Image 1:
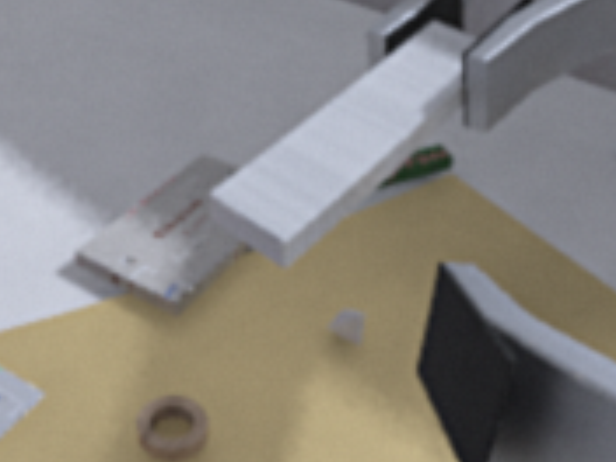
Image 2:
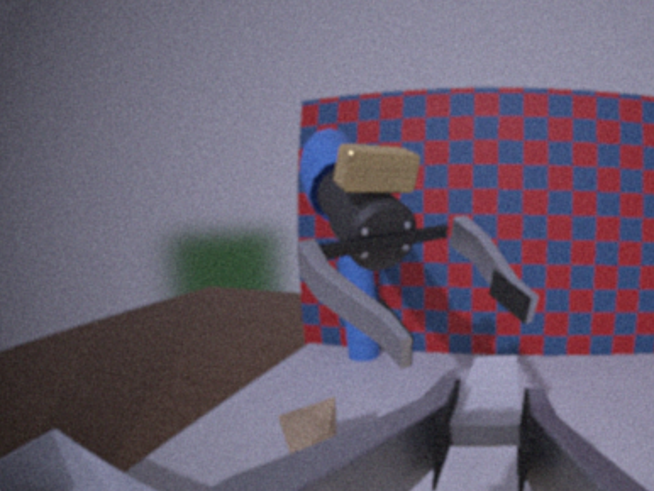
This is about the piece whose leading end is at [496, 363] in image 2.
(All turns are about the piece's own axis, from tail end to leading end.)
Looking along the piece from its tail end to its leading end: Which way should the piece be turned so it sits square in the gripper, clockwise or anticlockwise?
Clockwise
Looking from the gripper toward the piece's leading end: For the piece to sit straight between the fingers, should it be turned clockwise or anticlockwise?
Clockwise
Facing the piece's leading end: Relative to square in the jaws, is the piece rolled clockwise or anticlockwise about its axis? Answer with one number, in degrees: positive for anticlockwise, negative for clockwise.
-10
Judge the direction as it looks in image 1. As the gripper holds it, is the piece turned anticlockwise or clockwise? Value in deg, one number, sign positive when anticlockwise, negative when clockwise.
-10
